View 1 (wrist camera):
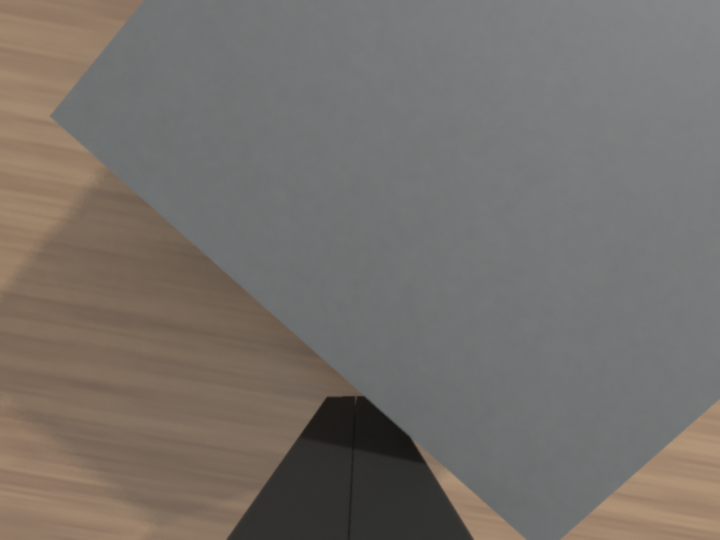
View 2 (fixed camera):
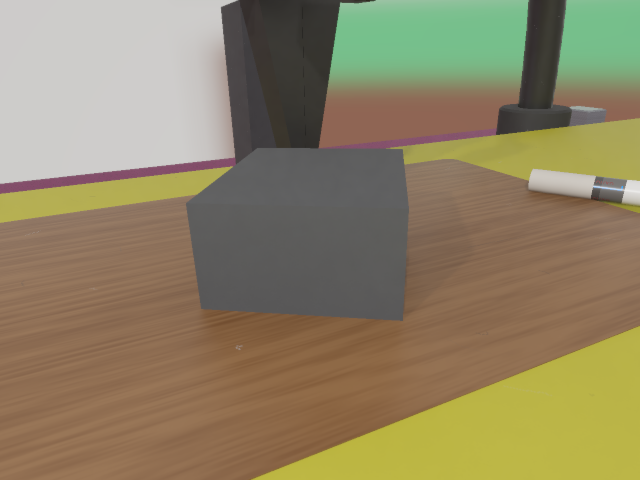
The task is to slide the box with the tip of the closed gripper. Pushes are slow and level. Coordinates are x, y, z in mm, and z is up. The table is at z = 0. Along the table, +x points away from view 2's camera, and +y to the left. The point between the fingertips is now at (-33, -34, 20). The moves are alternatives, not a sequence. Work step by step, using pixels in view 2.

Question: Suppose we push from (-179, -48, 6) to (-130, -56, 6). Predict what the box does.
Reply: Center of mass: (316, 217)
Path: (324, 337) to (339, 273)
Looking along the push, its line passes 14 mm right of the center of mass.
Pushing on the right turns it counterclockwise.
Answer: It slides, and turns counterclockwise by about 15° (seen from above).

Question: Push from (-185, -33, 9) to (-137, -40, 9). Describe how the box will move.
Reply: Center of mass: (316, 217)
Path: (278, 342) to (303, 276)
Looking along the push, its line passes 1 mm left of the center of mass.
That leaves almost no lever to turn it.
Answer: It slides along with almost no turn.

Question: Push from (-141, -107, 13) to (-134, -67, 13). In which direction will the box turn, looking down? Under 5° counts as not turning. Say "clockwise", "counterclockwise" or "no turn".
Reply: Center of mass: (316, 217)
Path: (461, 268) to (365, 263)
Looking along the push, its line passes 27 mm left of the center of mass.
Pushing on the left turns it clockwise.
Answer: clockwise

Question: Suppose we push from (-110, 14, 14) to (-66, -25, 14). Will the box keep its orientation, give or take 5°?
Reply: Center of mass: (316, 217)
Path: (196, 244) to (282, 211)
Looking along the push, its line passes 39 mm left of the center of mass.
Pushing on the left turns it clockwise.
Answer: No.

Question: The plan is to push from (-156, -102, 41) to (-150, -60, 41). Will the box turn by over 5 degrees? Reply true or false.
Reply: Center of mass: (316, 217)
Path: (466, 220) to (351, 217)
Looking along the push, its line passes 45 mm left of the center of mass.
Pushing on the left turns it clockwise.
Answer: true

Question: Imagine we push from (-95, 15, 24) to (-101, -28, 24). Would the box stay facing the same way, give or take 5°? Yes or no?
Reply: Center of mass: (316, 217)
Path: (198, 214) to (281, 217)
Looking along the push, its line passes 1 mm right of the center of mass.
That leaves almost no lever to turn it.
Answer: Yes
